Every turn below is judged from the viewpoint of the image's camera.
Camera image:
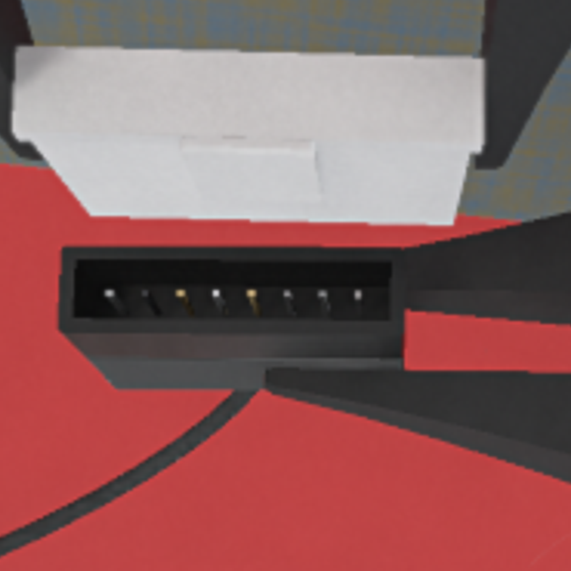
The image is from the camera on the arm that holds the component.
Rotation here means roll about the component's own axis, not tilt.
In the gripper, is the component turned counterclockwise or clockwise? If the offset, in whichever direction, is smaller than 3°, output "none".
none
